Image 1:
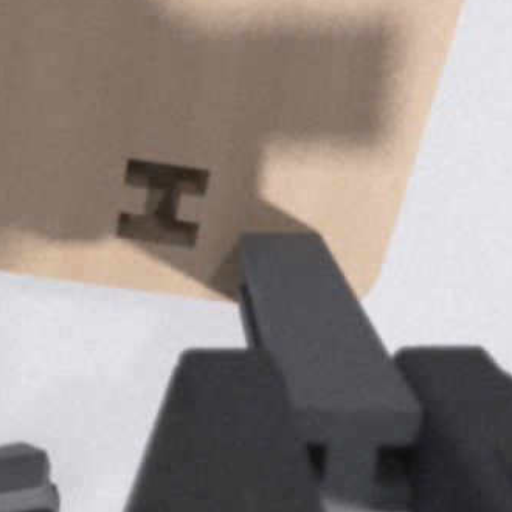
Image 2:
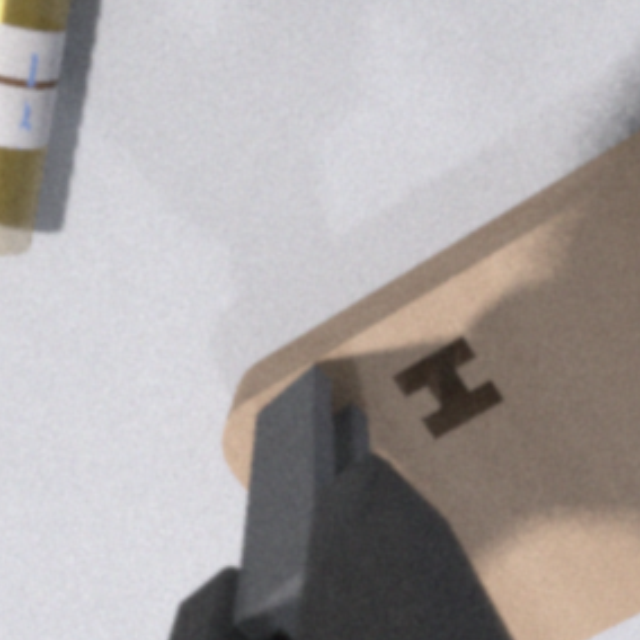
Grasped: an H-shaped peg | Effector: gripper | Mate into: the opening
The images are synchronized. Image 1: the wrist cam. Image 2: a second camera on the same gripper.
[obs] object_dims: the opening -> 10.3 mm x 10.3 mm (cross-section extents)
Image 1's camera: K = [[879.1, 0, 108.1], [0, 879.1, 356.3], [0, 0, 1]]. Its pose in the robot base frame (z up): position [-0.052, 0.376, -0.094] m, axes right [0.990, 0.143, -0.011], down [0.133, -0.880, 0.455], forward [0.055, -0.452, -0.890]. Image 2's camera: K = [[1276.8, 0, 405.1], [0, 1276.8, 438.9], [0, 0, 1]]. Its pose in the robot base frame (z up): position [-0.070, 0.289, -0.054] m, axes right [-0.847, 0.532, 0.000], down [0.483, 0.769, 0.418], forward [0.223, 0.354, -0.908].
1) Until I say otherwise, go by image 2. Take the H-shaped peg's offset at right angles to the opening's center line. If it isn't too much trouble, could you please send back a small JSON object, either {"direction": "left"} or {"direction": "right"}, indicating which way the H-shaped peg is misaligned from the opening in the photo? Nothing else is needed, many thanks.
{"direction": "left"}
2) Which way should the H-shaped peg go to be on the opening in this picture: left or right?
right
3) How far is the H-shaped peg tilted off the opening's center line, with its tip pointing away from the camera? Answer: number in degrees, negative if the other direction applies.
0
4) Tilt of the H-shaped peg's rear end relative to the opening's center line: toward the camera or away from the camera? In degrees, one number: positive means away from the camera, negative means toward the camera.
0
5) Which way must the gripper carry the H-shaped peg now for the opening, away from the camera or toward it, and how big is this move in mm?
Toward the camera, 4 mm.
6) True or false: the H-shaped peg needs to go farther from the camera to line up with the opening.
False
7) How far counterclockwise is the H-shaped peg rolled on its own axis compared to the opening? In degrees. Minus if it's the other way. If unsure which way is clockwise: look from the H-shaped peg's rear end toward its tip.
+9
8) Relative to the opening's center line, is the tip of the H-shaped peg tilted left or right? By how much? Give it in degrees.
Left, 4°
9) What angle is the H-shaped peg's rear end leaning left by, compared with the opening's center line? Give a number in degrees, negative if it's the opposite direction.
-4
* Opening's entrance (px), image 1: x=162, y=204
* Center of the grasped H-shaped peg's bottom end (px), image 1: x=278, y=270
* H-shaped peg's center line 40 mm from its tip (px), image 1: x=333, y=417
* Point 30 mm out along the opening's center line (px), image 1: x=175, y=299
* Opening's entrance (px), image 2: x=448, y=388
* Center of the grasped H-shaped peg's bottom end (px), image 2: x=312, y=415
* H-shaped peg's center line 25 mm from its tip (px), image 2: x=311, y=509
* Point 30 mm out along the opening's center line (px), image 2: x=457, y=499
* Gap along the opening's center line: 1 mm
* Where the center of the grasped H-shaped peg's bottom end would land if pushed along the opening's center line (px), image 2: x=312, y=413
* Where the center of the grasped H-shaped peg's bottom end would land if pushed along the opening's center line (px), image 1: x=277, y=268
